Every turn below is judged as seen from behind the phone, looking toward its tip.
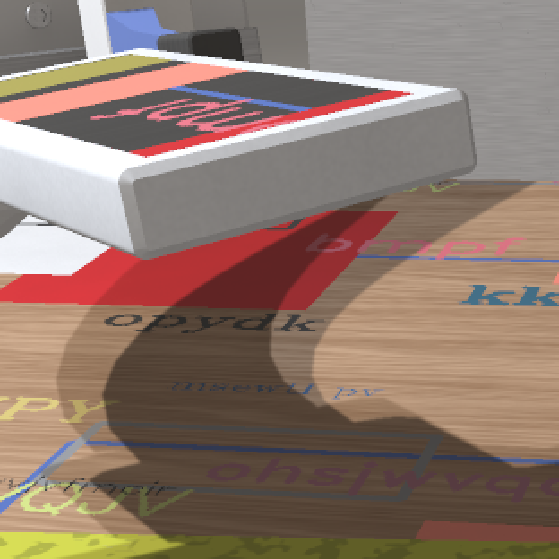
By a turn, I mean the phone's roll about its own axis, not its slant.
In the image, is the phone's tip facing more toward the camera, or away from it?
Toward
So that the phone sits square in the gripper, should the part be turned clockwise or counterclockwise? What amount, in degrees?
4 degrees counterclockwise
